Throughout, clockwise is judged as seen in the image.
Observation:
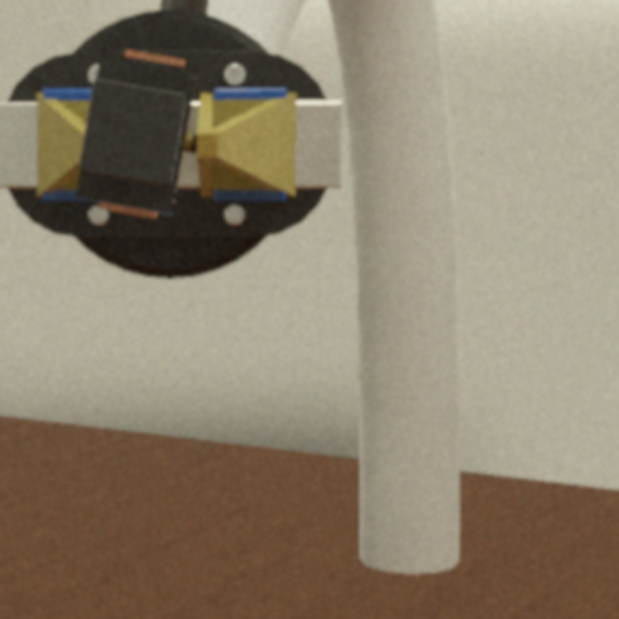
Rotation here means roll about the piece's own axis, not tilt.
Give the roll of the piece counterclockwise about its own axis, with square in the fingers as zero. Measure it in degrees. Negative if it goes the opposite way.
-10
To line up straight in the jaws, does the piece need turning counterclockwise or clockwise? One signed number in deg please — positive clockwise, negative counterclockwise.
-10
